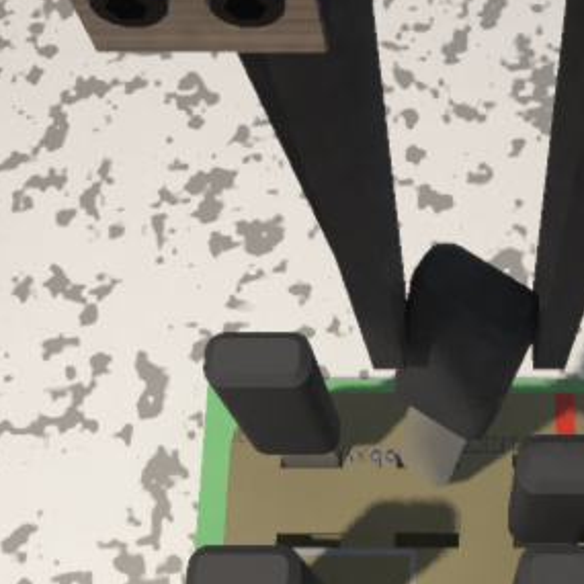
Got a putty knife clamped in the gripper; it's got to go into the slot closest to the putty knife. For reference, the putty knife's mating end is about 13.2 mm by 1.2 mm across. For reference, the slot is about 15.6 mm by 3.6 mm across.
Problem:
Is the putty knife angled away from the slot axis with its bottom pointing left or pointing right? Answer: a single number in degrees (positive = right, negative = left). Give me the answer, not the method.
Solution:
-6

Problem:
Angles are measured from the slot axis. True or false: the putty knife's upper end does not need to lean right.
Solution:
true

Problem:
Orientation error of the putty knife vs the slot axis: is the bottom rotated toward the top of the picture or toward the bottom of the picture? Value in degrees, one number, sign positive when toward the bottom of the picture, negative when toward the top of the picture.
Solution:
0

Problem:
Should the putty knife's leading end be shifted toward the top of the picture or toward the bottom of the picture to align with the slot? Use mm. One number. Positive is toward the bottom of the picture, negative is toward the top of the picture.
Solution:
-5.4

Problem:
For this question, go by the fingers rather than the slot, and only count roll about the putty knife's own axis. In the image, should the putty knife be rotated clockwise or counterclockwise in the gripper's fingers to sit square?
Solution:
counterclockwise

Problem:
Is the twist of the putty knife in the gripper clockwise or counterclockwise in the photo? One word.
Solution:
clockwise

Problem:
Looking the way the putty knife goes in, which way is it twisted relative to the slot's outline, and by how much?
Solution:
Clockwise, 32°
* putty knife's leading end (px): (421, 476)
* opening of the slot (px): (427, 461)
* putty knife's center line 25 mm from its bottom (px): (429, 451)
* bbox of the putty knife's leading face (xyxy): [404, 464, 438, 487]
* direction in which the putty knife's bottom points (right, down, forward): [-0.10, 0.34, 0.93]
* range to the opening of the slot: 29.6 cm
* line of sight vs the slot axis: 13°

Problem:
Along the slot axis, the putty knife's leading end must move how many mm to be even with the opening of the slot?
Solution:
Hard to tell when looking along the axis: about 0 to 21 mm. A look from the side would help.
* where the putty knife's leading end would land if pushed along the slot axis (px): (422, 482)
